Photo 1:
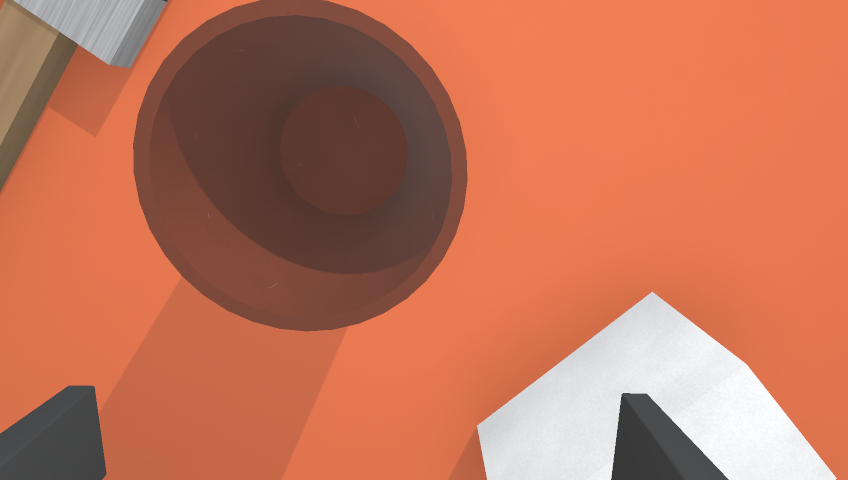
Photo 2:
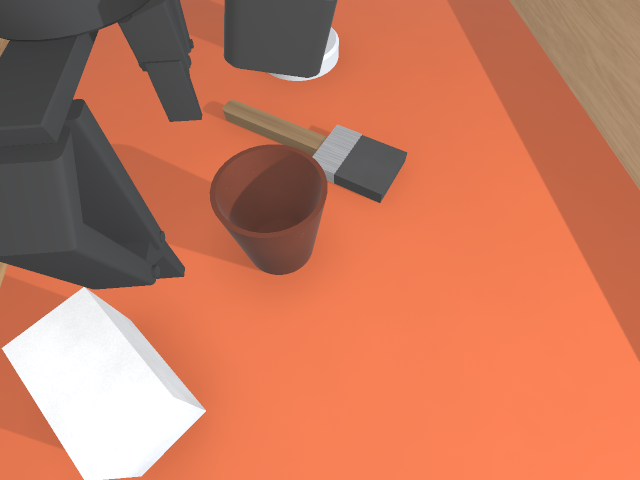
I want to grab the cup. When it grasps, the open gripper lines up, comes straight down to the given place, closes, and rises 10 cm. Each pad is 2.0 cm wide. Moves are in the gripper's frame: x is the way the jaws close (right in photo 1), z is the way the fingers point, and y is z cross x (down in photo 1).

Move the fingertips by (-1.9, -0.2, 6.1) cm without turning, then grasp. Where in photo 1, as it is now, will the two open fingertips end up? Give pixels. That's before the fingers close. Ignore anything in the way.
(154, 306) and (485, 312)

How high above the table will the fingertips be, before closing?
4.0 cm

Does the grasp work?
No
